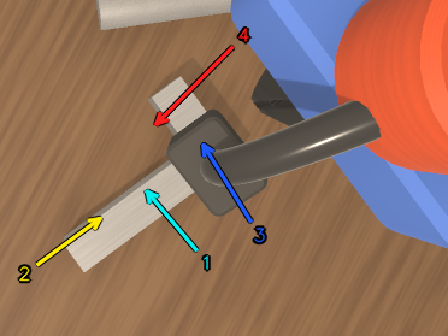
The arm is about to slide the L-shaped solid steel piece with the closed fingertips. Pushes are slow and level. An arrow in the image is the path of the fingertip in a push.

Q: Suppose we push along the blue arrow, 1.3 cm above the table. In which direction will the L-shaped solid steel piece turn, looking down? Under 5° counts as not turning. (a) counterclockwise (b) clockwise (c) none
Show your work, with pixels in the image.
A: The push goes from (250, 221) to (203, 145).
In the image, it goes mostly up.
The center of mass is at (157, 177).
The push's line passes right of the center of mass.
Pushing up, right of the center of mass, turns it counterclockwise.
Answer: a
